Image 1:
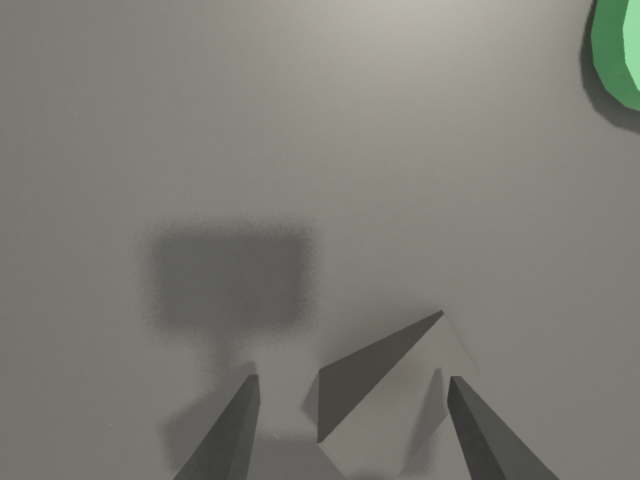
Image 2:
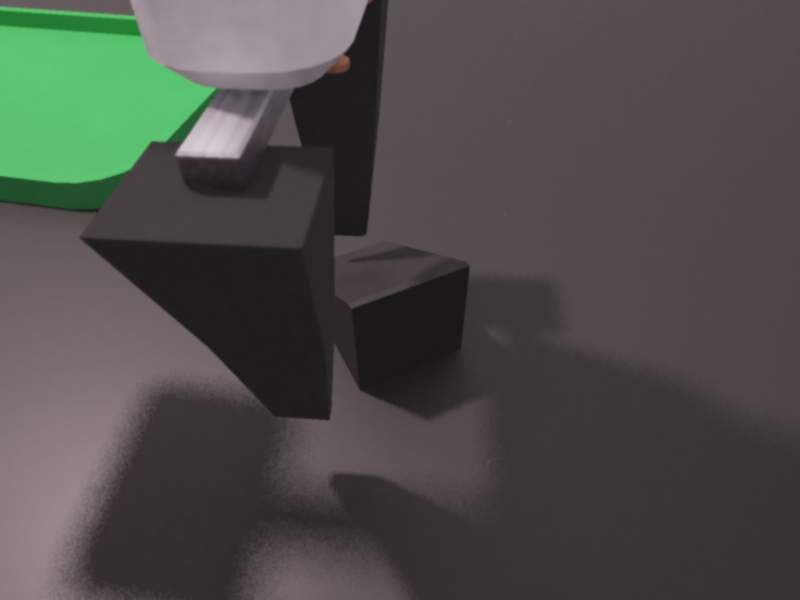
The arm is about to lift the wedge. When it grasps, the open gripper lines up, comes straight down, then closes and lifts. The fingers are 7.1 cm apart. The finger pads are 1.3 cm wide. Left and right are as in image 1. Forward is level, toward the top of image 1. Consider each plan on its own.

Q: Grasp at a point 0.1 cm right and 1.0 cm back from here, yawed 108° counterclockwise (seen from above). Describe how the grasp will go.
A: It's held firmly, and lifts cleanly.

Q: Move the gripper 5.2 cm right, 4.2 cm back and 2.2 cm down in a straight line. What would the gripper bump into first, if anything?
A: The wedge

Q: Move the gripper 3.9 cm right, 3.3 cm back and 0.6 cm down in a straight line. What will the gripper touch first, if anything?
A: The wedge

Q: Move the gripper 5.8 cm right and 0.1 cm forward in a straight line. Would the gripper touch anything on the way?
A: Yes.
